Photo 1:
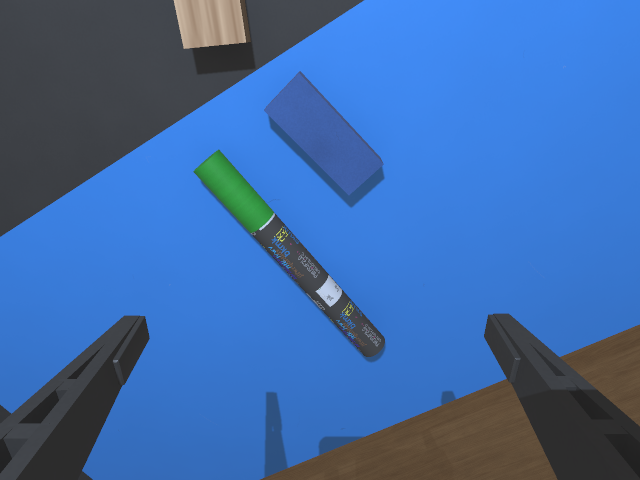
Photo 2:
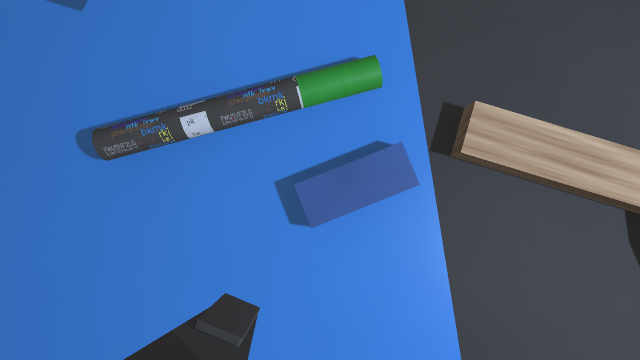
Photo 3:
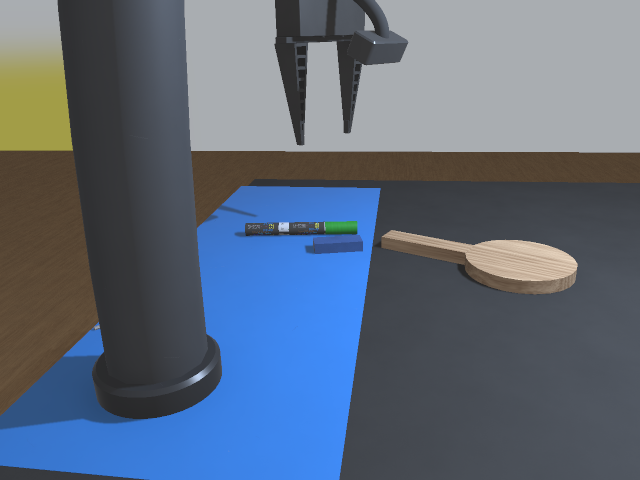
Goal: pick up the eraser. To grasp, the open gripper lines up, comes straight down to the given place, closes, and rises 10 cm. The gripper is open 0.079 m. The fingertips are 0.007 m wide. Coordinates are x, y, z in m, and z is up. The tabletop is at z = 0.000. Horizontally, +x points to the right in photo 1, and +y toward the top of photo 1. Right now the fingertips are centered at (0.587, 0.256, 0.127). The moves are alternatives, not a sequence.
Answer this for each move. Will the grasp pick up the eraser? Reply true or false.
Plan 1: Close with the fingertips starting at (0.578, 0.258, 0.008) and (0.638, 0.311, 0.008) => true
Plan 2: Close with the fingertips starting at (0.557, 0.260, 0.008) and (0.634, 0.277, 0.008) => true
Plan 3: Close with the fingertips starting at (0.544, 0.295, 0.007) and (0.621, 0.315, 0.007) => false
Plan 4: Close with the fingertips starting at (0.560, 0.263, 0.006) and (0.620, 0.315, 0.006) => true
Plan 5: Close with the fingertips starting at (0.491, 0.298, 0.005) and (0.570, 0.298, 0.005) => false
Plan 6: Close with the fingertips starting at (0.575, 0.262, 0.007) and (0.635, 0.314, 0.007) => true
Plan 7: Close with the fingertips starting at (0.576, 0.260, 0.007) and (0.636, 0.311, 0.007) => true
